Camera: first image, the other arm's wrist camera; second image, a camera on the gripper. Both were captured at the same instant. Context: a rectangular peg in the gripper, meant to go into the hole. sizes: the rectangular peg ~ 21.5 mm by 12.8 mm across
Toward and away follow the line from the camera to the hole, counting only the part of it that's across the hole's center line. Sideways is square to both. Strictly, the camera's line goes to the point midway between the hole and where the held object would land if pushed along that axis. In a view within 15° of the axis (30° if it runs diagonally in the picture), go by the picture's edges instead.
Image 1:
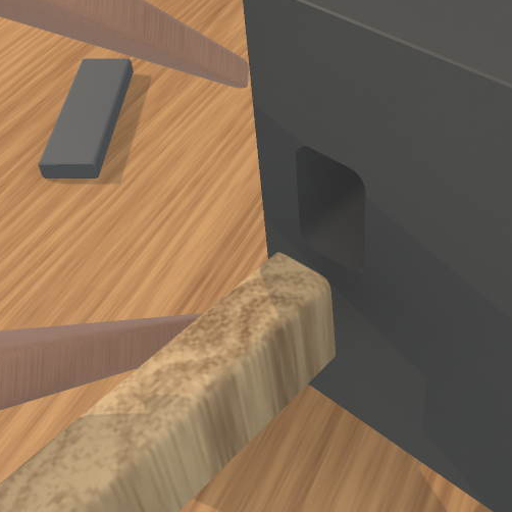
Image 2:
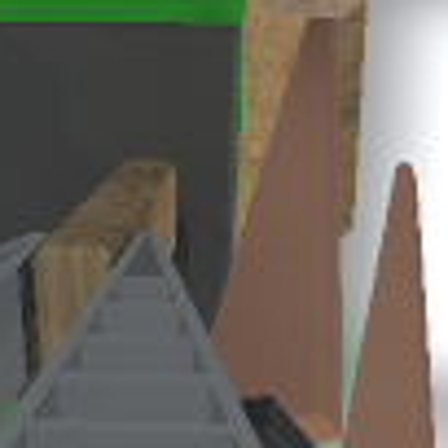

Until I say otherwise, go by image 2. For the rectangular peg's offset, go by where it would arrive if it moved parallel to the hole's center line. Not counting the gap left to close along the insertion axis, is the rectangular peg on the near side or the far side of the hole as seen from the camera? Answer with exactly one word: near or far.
near
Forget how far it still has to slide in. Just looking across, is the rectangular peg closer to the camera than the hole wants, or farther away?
closer
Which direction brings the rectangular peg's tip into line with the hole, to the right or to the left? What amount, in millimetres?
Right, 8.7 mm
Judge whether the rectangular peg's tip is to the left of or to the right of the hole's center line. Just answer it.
Left
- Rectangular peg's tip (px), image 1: [307, 304]
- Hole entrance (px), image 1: [330, 211]
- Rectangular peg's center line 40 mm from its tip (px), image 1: [133, 464]
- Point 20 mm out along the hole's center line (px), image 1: [248, 278]
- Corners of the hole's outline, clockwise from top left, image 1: [294, 139], [365, 176], [363, 278], [300, 240]
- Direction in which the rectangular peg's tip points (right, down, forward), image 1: [0.63, -0.54, 0.56]
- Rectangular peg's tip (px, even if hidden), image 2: [148, 206]
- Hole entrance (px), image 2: [157, 265]
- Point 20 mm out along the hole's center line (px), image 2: [144, 289]
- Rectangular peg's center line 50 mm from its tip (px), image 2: [108, 263]
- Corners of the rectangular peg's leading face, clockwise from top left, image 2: [121, 163], [172, 162], [174, 249], [124, 249]
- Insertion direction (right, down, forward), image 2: [0.02, -0.35, 0.94]
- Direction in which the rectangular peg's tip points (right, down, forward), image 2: [0.02, -0.34, 0.94]
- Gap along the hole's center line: 8.0 mm
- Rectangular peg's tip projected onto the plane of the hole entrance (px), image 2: [153, 199]
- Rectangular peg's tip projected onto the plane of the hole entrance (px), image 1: [336, 278]
